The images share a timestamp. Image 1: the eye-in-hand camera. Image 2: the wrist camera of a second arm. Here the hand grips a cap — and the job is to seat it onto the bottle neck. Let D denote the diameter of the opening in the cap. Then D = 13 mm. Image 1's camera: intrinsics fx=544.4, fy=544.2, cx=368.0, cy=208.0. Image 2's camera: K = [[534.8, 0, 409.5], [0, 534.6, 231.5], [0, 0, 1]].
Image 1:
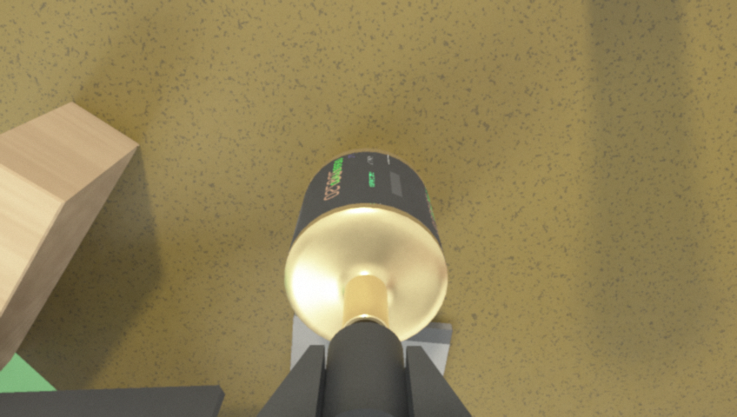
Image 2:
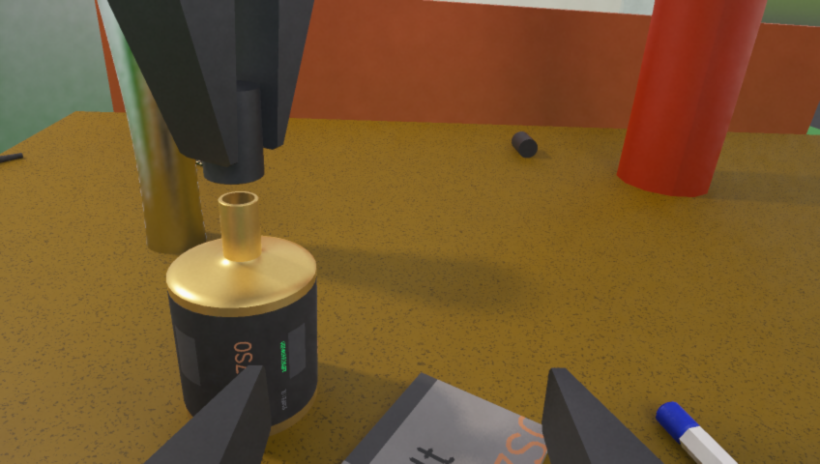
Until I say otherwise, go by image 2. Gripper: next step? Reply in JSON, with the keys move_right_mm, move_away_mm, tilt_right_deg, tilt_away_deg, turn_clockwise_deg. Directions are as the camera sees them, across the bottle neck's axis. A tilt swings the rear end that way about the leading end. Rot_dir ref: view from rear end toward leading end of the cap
{"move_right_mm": 0.6, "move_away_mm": -0.6, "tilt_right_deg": 0, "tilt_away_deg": 0, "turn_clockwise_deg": 0}
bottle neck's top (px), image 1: (365,335)
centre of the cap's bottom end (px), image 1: (365,352)
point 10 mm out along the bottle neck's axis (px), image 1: (365,364)
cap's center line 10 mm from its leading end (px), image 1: (365,384)
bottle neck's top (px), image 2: (238,198)
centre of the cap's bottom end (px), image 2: (234,174)
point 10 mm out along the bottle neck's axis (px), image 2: (236,165)
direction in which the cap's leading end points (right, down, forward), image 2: [-0.07, 0.90, 0.43]
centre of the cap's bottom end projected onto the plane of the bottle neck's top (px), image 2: (236,197)
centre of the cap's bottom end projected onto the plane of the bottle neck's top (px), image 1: (365,332)
